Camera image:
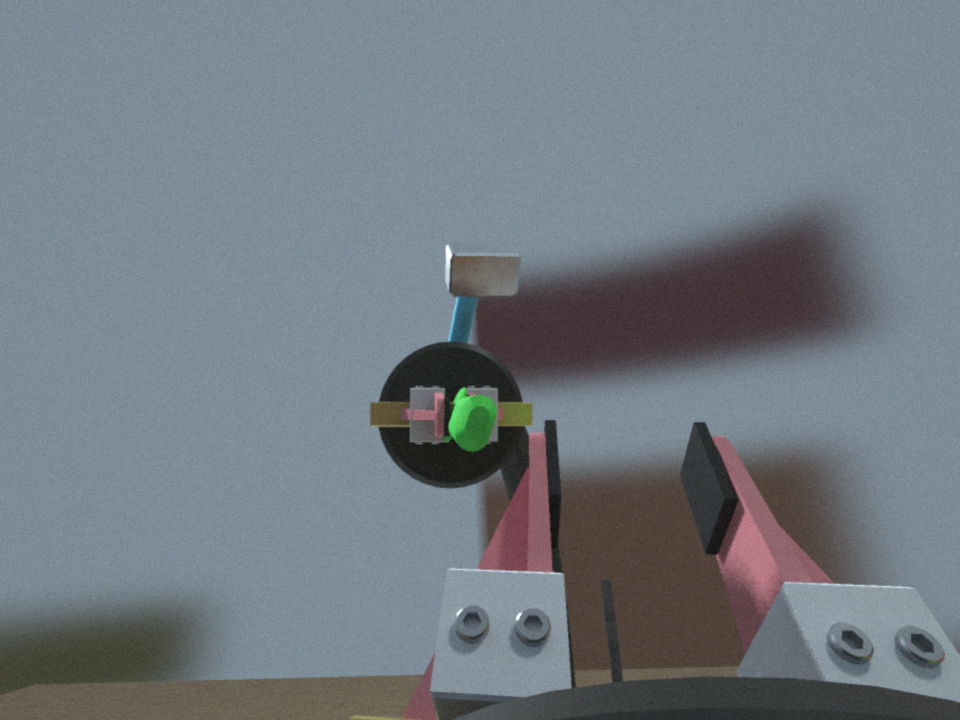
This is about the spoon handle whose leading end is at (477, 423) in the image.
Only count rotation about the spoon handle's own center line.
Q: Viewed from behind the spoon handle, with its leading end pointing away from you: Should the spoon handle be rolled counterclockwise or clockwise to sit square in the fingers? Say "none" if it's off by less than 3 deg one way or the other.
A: clockwise
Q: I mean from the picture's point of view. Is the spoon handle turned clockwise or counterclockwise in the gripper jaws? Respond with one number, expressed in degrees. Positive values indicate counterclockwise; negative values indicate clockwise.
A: -18.6
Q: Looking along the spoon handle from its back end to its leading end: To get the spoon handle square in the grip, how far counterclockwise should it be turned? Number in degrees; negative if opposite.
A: -18.6
